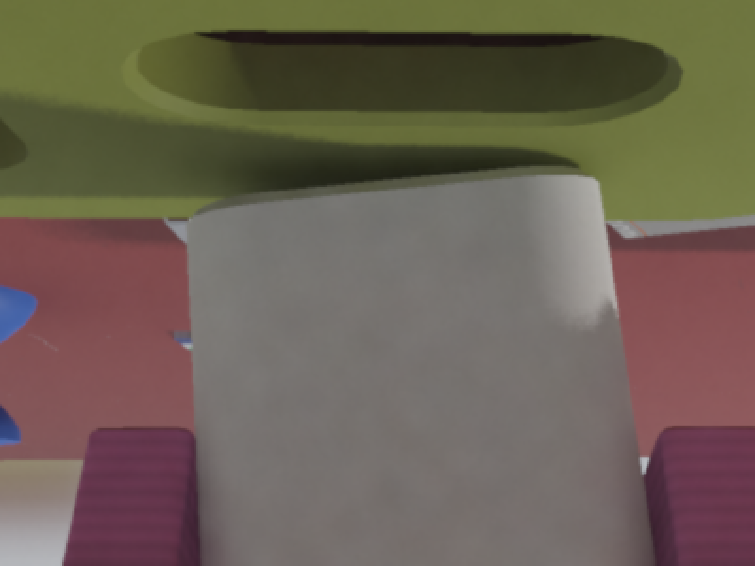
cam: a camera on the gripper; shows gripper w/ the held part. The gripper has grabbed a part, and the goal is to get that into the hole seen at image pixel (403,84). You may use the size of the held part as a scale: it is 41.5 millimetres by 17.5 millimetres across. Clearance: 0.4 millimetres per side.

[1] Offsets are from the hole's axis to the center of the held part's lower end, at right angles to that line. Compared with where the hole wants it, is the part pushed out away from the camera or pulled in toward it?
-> Pushed out
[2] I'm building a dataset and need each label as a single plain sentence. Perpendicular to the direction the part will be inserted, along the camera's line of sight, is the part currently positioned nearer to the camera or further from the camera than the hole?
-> It is positioned further from the camera.
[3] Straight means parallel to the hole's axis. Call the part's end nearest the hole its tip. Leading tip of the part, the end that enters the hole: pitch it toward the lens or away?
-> Away
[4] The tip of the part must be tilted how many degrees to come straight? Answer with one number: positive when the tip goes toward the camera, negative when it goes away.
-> -4°
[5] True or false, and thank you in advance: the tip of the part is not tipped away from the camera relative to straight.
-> True
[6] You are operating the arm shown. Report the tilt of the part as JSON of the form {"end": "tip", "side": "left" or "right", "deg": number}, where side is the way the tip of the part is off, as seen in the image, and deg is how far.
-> {"end": "tip", "side": "left", "deg": 6}
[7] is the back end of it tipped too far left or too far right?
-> right
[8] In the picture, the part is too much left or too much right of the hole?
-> Too much left
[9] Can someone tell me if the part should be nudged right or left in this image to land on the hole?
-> It should be nudged right.
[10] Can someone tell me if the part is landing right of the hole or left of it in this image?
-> It's landing left of it.
